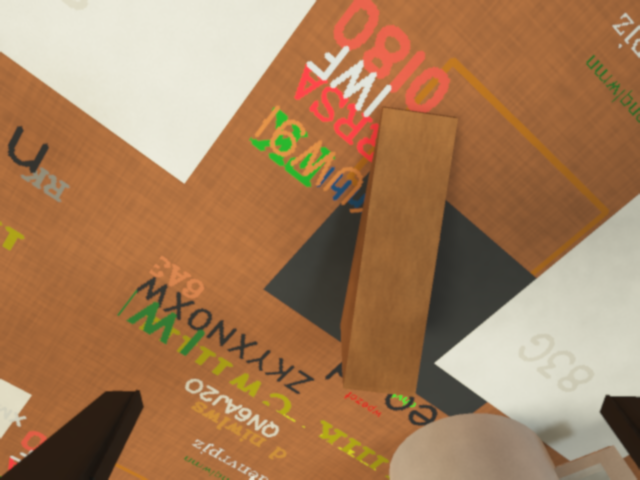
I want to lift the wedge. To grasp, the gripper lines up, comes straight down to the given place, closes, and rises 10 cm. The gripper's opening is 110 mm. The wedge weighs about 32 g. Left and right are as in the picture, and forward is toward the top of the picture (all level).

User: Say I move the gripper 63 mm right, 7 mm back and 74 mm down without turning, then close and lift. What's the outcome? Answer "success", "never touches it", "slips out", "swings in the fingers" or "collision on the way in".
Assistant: collision on the way in
